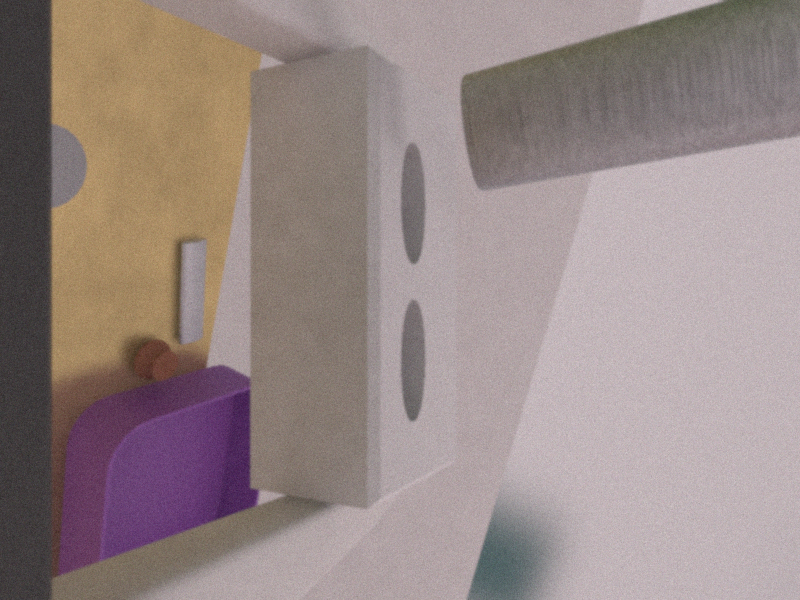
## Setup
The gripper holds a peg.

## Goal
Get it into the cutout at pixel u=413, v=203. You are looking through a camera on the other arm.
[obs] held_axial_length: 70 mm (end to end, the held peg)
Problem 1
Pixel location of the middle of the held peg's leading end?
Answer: (471, 134)
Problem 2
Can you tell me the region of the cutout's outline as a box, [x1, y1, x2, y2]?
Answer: [401, 142, 425, 263]
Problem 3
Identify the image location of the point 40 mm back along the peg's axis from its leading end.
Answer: (740, 72)
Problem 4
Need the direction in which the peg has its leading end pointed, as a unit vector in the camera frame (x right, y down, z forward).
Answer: [-0.84, 0.07, 0.54]
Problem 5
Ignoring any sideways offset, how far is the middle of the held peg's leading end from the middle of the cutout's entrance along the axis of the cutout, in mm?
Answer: 12.1 mm
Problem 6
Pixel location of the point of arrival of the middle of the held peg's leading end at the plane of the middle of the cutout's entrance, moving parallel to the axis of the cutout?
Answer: (407, 142)
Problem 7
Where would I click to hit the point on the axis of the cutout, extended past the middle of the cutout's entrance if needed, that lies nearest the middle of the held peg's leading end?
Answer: (476, 198)
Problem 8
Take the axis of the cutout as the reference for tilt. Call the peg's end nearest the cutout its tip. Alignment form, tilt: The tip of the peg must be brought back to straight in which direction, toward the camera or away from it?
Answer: The tip must be brought back 3° toward the camera.
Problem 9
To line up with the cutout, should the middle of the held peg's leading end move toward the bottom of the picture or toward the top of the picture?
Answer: down
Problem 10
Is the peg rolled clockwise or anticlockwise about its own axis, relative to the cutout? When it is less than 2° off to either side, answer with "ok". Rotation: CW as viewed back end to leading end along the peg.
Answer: anticlockwise
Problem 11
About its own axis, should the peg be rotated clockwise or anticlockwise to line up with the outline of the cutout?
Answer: clockwise
